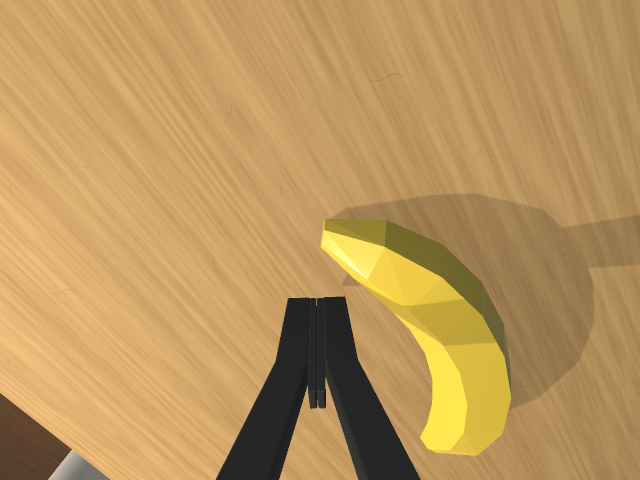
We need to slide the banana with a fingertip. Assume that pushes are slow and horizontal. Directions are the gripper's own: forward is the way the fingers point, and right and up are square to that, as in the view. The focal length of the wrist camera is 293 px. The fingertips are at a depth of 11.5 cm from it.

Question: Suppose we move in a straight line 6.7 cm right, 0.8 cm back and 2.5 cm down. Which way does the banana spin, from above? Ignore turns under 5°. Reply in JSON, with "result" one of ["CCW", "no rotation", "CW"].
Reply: {"result": "CW"}

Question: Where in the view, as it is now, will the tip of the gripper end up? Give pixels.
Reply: (478, 356)

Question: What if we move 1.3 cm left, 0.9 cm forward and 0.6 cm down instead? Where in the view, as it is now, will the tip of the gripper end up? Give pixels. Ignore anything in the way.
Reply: (287, 299)

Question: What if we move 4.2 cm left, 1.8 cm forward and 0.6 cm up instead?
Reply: (218, 269)
